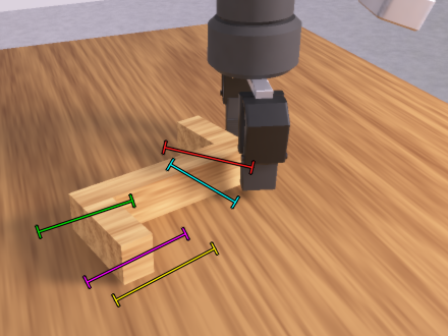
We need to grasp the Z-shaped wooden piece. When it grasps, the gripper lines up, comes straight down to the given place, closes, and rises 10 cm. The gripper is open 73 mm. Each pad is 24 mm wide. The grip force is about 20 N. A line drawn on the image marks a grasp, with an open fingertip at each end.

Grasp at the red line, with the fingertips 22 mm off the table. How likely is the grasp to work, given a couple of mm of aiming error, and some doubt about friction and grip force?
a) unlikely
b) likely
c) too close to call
b
